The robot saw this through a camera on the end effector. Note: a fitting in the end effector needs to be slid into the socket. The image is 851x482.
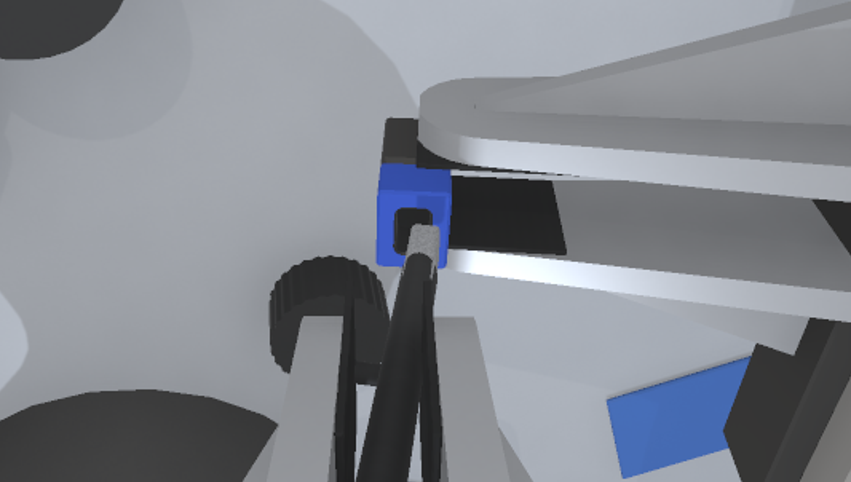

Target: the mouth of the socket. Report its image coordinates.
x=412, y=232
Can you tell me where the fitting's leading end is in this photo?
x=425, y=242
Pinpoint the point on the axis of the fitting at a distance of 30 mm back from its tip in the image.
x=391, y=430
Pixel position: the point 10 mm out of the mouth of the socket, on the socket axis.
x=411, y=276
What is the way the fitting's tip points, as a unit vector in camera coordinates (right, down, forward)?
[0.17, -0.67, 0.73]
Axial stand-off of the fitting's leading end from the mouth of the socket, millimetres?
3.5 mm
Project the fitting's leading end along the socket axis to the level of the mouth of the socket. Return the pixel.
x=426, y=227
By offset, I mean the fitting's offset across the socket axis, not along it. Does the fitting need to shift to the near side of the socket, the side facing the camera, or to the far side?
far
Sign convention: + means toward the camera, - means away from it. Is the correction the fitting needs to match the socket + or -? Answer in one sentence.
The correction is -.
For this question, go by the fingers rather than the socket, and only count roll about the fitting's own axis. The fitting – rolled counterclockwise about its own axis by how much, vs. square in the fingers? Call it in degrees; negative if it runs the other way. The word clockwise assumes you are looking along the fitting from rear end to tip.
0.9
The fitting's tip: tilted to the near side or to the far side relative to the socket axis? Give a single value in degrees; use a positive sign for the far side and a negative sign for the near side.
-7.7
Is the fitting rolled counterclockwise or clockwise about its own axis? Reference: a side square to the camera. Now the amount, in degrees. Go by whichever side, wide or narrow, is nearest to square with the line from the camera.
Counterclockwise, 6.6°
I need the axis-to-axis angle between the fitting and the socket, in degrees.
9.9°
